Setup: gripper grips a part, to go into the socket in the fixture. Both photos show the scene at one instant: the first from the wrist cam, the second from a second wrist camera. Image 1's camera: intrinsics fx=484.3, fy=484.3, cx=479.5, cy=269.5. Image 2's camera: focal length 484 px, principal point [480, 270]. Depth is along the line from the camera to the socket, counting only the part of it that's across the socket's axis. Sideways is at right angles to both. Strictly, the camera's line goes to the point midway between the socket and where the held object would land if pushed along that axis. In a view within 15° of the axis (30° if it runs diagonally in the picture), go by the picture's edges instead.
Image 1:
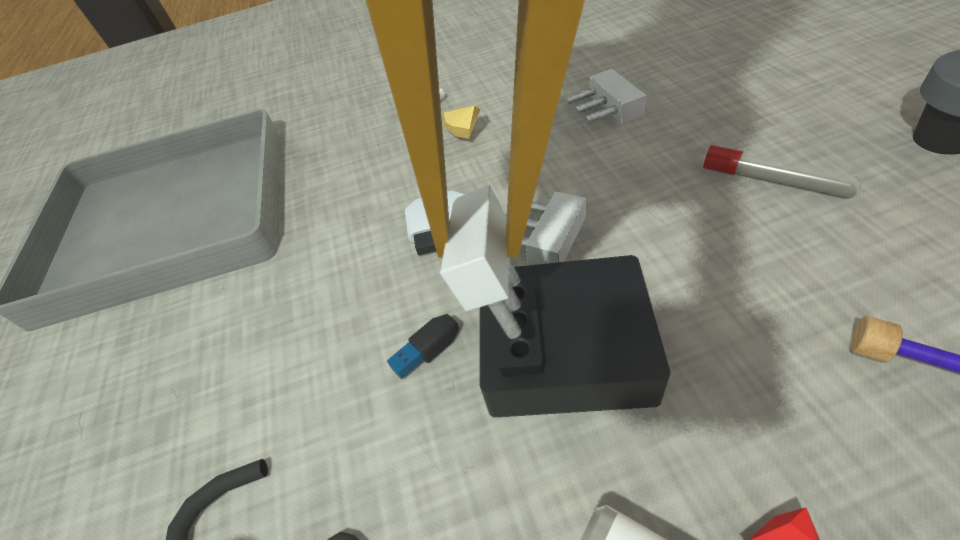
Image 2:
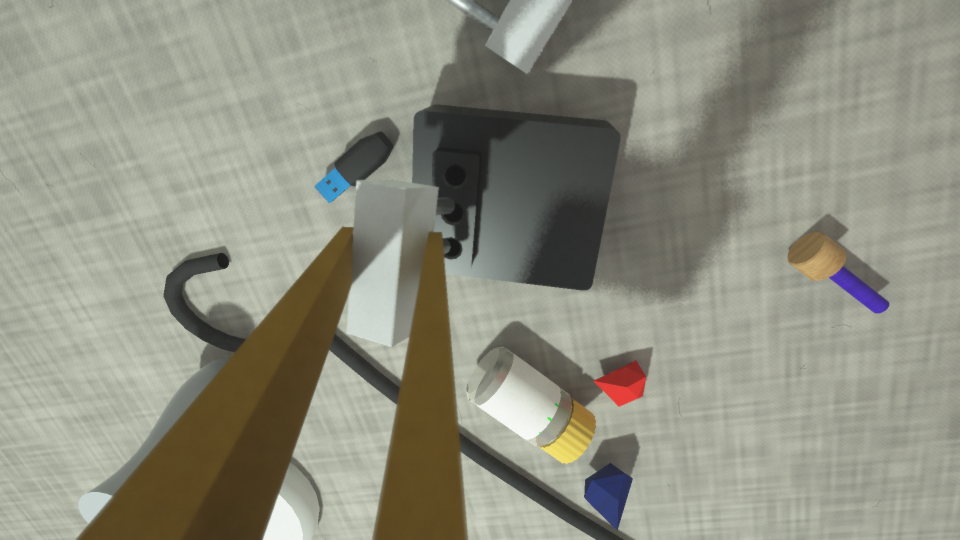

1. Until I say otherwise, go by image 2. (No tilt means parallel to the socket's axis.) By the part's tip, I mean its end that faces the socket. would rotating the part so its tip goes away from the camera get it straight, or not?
no

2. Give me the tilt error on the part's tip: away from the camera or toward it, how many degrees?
Away from the camera, 3°

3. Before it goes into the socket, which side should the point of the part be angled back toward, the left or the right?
It should be angled back toward the left.

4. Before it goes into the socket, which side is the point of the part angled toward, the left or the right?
It's angled toward the right.

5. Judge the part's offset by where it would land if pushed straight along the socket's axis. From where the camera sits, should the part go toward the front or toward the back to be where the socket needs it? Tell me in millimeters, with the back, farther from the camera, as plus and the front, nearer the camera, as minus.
-5 mm
